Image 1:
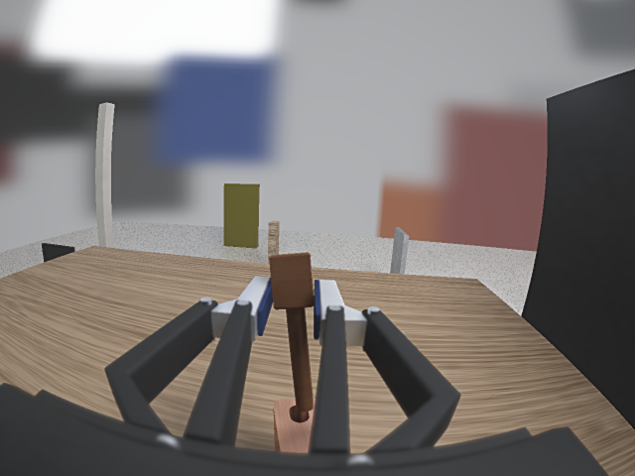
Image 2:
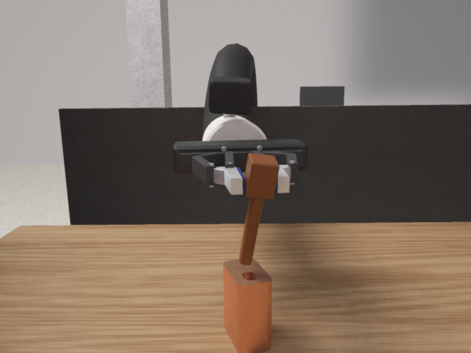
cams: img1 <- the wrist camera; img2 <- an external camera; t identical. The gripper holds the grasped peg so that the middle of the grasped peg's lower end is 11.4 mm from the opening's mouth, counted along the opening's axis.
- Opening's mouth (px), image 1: [299, 413]
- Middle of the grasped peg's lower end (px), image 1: [305, 405]
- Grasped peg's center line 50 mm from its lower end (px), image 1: [296, 321]
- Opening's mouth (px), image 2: [250, 276]
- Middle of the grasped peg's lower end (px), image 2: [245, 260]
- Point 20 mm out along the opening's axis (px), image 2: [250, 251]
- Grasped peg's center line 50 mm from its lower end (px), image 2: [255, 203]
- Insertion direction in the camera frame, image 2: [0.01, 0.97, 0.22]
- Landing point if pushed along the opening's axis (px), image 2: [245, 273]
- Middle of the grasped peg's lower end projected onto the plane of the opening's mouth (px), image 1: [304, 419]

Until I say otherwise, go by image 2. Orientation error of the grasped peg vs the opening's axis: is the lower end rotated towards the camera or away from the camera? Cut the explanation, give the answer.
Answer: Away

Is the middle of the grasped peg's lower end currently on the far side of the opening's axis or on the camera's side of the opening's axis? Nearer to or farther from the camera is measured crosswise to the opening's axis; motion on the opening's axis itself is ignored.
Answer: Far side

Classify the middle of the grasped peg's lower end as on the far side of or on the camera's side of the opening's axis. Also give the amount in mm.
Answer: Far side, 4.1 mm

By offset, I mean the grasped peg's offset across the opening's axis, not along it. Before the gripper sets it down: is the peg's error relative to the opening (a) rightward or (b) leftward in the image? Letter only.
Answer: b

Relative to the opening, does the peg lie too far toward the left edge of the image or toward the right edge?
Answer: It lies too far toward the left edge.

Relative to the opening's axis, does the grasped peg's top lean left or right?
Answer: Right

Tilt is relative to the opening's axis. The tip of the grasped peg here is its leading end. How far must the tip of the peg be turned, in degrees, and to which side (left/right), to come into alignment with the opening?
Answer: 9 degrees, right

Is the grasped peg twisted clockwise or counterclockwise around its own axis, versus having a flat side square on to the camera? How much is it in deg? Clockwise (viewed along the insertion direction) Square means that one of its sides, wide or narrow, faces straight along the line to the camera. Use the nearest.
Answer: Counterclockwise, 12°

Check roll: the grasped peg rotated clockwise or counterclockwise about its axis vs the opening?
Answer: Clockwise

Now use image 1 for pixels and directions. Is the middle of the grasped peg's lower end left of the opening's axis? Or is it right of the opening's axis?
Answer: Right

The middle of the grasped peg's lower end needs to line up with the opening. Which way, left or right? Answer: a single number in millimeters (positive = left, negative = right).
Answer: 3.2
